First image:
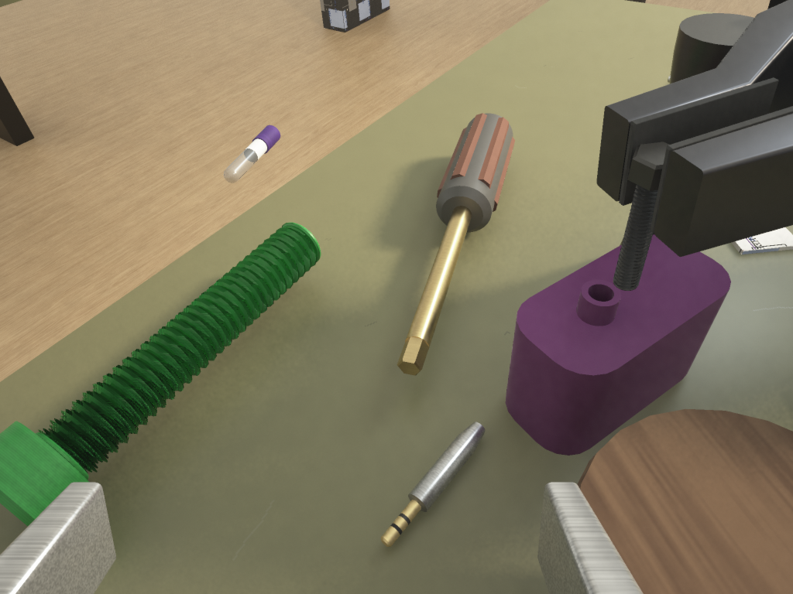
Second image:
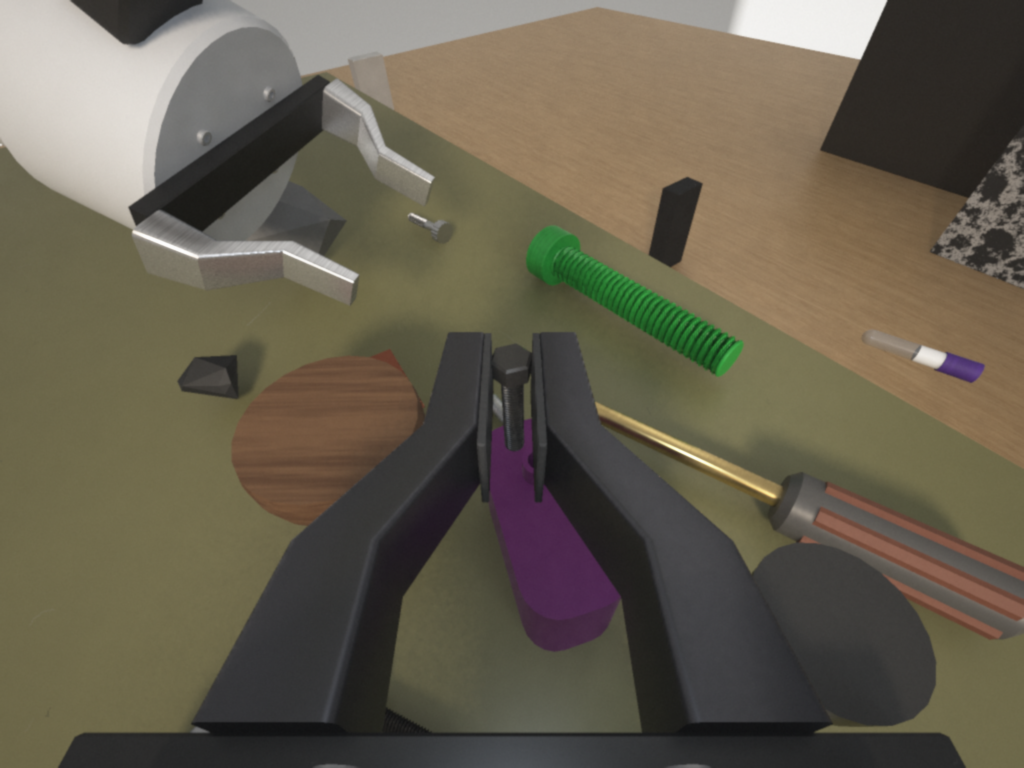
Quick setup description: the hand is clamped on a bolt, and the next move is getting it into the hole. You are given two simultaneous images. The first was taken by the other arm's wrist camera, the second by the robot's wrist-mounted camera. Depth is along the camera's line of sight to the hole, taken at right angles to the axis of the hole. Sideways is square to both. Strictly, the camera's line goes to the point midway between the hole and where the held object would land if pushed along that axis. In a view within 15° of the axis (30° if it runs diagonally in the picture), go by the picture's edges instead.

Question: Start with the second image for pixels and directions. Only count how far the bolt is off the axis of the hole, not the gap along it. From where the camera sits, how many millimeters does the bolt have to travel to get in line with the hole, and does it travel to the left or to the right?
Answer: 7 mm, to the right

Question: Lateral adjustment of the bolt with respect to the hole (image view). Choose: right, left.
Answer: Right

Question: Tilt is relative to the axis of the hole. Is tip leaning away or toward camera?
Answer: toward
